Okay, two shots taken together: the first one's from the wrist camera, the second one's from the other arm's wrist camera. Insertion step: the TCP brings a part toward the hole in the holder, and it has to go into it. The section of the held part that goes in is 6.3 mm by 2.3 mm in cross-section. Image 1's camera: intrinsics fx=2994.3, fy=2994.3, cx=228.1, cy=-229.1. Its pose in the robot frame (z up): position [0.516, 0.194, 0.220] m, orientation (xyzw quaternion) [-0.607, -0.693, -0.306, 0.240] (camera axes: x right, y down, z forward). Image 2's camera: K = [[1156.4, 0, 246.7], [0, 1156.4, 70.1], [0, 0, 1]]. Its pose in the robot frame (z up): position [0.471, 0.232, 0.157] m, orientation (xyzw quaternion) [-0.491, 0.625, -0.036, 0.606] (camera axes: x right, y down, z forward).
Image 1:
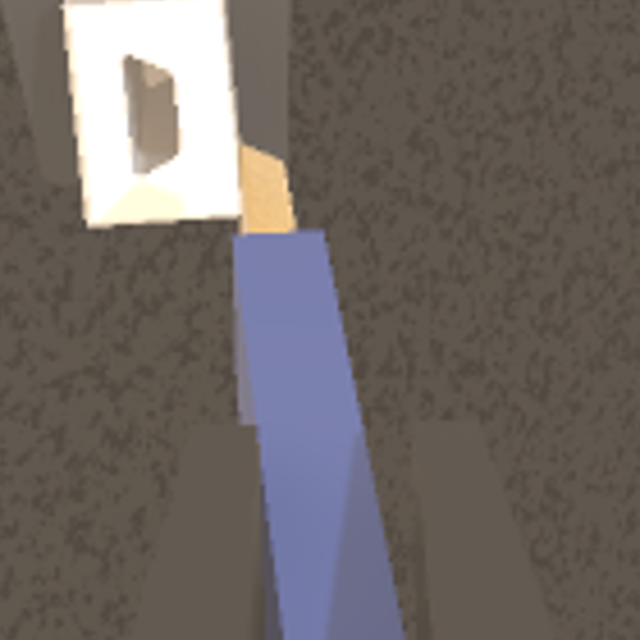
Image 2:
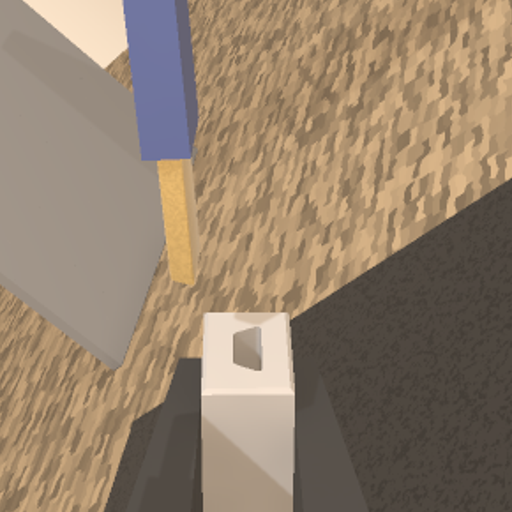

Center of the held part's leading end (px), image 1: (262, 201)
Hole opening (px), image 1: (152, 115)
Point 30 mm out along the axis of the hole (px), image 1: (118, 387)
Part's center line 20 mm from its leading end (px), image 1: (291, 390)
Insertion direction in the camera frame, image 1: [0.02, -0.27, 0.96]
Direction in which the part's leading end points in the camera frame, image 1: [-0.05, -0.26, 0.96]
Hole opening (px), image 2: (247, 348)
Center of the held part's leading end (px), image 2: (185, 267)
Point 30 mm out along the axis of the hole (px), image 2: (248, 36)
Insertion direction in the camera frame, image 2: [0.00, 0.93, 0.38]
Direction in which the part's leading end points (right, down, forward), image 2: [0.07, 0.92, 0.38]
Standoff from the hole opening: 7.2 mm
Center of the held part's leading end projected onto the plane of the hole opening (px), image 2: (186, 334)
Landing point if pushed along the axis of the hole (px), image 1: (263, 144)
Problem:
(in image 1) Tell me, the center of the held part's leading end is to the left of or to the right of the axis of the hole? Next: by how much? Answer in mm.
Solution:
Right, 5.8 mm
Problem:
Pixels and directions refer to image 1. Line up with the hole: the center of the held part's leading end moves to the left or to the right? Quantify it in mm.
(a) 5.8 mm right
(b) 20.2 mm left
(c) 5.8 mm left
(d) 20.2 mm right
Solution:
c
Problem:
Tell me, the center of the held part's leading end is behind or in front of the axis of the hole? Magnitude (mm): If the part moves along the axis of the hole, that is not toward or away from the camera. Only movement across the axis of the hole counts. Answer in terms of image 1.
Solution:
Behind, 1.2 mm
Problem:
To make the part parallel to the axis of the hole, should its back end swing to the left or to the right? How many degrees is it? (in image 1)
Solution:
Left, 4.2 degrees
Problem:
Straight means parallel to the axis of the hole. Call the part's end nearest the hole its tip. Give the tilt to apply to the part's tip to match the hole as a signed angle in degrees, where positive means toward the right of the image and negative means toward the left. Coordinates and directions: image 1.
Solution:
+4.2°
